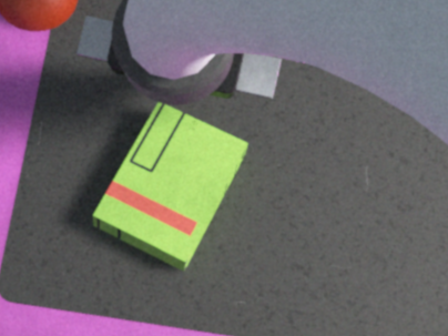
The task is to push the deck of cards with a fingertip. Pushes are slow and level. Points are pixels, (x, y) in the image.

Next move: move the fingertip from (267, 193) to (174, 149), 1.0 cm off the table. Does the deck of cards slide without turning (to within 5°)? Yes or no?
No
